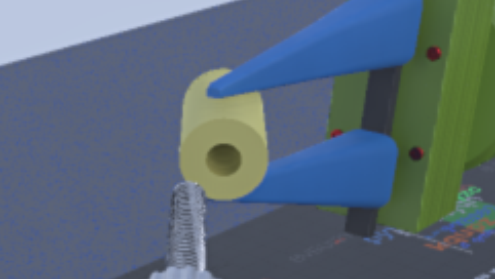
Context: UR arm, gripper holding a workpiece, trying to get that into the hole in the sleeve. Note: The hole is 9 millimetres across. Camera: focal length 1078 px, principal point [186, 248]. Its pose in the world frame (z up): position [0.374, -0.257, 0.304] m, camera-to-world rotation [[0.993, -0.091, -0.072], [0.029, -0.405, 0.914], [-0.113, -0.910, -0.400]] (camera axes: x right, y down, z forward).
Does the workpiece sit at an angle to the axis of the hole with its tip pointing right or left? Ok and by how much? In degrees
0 degrees
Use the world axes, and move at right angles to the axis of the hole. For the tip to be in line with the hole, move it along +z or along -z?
-z
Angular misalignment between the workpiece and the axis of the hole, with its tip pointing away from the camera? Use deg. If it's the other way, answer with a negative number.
0
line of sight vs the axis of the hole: 23 degrees
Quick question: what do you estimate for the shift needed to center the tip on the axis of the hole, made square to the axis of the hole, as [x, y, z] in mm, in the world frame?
[7.4, 0.4, -5.6]
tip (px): [188, 197]
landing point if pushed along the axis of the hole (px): [191, 141]
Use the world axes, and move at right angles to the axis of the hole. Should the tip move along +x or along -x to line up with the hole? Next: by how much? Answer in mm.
+x, 7.4 mm
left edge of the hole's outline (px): [205, 159]
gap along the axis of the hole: 31.9 mm
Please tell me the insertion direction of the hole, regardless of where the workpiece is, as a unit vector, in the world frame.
[0.00, 1.00, 0.07]
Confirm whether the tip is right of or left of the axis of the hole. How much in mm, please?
left, 8.0 mm
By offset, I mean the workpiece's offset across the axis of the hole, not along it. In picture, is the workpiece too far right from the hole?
No
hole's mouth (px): [223, 160]
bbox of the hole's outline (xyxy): [205, 143, 241, 176]
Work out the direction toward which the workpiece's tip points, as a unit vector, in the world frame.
[0.00, 1.00, 0.07]
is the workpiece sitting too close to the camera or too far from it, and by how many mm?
too close to the camera, 4.7 mm
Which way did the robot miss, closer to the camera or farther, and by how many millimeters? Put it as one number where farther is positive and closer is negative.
-4.7 mm
